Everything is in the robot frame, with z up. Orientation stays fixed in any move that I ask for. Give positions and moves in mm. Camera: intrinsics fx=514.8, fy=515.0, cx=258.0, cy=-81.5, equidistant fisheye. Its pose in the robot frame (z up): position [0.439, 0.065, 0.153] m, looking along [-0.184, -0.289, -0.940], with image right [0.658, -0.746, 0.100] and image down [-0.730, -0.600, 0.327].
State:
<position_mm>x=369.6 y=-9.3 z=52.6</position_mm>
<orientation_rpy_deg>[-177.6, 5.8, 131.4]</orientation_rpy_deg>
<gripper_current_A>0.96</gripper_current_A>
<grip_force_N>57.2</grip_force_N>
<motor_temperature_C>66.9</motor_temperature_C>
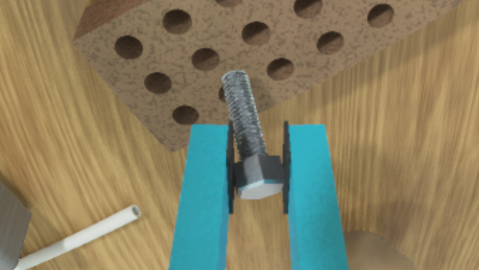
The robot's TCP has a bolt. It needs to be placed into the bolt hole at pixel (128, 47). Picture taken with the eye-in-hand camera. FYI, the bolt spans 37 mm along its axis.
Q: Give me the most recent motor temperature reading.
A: 66.9 C
